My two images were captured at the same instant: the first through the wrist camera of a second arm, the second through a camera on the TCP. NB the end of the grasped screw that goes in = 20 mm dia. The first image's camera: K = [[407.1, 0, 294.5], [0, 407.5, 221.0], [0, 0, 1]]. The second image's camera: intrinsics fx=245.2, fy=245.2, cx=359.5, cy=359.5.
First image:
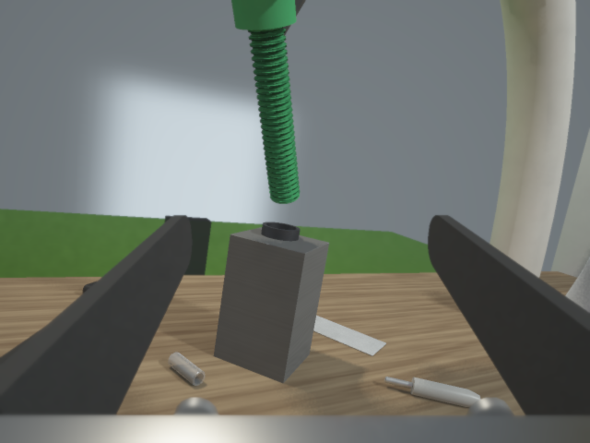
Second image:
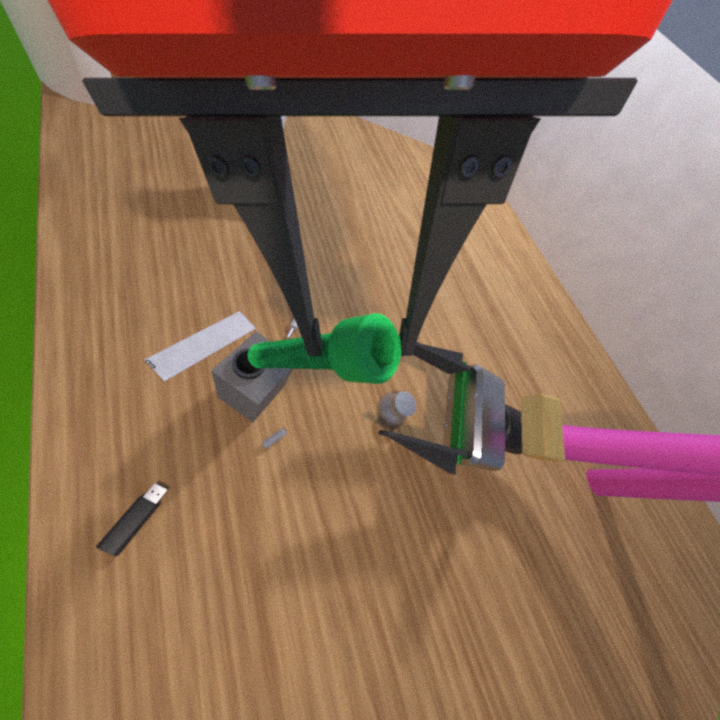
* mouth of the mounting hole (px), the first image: [281, 226]
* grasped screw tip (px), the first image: [285, 196]
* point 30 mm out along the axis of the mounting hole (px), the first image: [288, 182]
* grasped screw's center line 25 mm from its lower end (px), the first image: [281, 162]
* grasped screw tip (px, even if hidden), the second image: [260, 355]
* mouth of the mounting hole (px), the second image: [249, 362]
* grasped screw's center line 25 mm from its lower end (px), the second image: [275, 354]
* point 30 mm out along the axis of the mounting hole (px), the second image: [251, 346]
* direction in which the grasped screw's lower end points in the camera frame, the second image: [-0.72, 0.01, 0.69]
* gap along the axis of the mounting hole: 21.1 mm
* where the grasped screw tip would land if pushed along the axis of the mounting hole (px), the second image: [258, 365]
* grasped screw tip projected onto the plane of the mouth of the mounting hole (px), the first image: [280, 228]

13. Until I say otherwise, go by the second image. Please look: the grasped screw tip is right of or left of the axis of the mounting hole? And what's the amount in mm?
7.3 mm right

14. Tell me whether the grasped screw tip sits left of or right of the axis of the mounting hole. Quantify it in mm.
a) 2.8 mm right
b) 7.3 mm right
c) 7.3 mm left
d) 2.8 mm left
b

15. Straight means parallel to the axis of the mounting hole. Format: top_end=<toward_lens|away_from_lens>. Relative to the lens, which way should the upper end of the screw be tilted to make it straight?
top_end=away_from_lens

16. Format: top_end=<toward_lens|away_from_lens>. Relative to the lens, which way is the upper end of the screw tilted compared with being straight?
top_end=toward_lens

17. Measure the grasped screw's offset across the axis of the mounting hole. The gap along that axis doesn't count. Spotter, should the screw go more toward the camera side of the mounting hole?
No

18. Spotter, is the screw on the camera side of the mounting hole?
Yes

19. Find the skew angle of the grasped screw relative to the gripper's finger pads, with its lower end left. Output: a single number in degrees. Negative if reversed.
46
